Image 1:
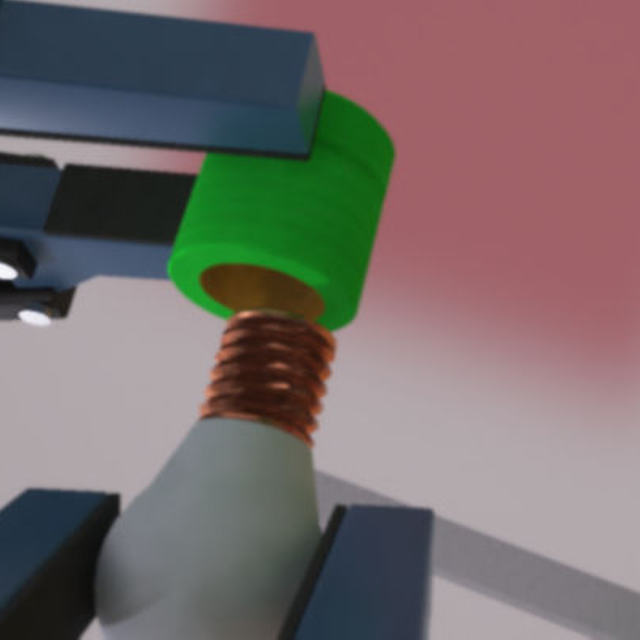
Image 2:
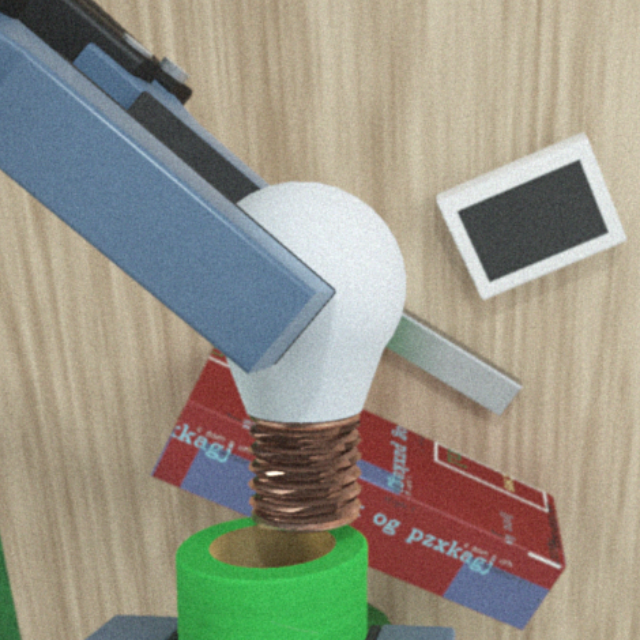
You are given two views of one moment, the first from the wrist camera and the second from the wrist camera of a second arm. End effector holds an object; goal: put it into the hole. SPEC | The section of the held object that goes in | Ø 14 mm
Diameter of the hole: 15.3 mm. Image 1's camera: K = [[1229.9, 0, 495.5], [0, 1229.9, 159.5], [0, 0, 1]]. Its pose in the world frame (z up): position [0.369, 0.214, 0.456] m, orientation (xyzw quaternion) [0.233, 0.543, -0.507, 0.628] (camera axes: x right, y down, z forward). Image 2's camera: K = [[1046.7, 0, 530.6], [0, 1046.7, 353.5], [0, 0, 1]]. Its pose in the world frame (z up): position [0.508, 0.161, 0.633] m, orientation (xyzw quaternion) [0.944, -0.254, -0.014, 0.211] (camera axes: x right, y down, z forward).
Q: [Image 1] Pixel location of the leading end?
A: (283, 331)
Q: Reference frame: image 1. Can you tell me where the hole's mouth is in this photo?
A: (262, 294)
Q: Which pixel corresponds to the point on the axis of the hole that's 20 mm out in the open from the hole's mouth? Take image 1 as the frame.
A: (215, 454)
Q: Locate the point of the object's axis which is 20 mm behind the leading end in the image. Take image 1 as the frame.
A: (238, 493)
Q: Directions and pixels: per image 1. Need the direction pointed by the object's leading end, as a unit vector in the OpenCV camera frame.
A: [0.16, -0.83, 0.53]
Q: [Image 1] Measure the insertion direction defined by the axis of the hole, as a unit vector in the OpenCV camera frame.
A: [0.16, -0.83, 0.53]
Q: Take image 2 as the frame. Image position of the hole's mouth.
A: (273, 544)
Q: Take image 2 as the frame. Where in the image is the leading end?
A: (305, 516)
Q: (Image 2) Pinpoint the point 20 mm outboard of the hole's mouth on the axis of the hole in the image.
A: (271, 387)
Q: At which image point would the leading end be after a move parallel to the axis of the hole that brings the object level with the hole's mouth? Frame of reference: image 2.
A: (306, 537)
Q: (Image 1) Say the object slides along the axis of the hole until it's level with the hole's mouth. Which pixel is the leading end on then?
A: (289, 310)
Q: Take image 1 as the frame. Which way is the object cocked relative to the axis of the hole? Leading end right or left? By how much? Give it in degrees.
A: 0°
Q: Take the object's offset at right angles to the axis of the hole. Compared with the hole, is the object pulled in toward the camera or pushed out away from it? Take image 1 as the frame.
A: Pushed out
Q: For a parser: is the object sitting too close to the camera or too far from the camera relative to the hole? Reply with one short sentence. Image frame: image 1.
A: It is too far from the camera.
